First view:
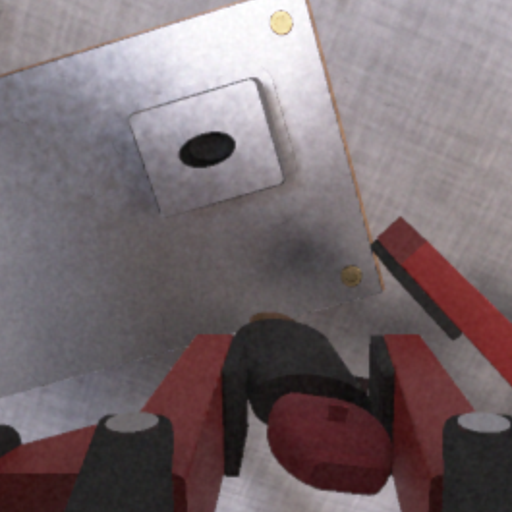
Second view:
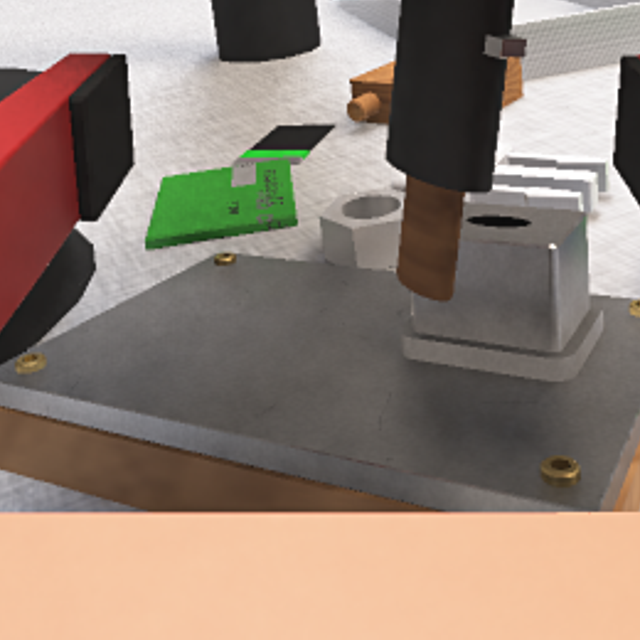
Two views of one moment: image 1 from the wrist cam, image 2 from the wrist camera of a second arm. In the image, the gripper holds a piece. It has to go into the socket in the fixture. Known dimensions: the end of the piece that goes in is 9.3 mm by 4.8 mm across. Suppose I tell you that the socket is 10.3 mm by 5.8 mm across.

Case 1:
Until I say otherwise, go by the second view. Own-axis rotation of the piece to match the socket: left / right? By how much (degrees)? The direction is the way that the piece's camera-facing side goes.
28° right
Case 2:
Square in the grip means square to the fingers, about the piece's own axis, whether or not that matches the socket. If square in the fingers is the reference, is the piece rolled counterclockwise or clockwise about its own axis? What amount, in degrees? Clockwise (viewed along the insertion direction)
12° clockwise
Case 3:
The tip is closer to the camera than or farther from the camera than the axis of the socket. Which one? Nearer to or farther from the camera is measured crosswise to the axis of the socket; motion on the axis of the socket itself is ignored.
closer
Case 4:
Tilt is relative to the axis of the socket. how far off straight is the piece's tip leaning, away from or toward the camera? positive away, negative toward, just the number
+3°
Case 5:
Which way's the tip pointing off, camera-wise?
Away from the camera.
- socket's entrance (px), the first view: (207, 149)
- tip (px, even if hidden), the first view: (273, 324)
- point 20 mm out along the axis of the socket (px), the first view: (191, 162)
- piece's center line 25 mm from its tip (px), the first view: (292, 364)
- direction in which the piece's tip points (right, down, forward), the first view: [-0.17, -0.26, 0.95]
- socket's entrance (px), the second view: (498, 221)
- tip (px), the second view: (423, 286)
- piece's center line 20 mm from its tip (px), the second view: (441, 125)
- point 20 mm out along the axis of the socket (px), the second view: (492, 93)
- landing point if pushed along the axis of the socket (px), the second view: (424, 299)
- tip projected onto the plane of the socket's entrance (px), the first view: (273, 321)
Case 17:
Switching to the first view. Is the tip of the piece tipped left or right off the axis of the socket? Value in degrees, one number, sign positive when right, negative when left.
-9
